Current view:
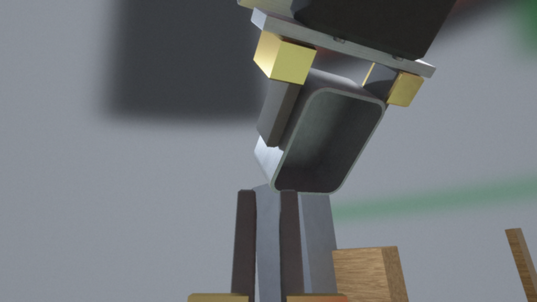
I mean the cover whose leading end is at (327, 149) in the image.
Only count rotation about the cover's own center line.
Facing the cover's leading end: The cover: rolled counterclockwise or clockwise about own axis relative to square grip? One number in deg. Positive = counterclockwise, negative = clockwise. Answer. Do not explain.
-2
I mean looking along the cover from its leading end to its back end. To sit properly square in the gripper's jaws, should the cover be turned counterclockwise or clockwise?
counterclockwise
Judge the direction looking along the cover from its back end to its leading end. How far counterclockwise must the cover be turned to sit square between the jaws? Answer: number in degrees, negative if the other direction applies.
-2
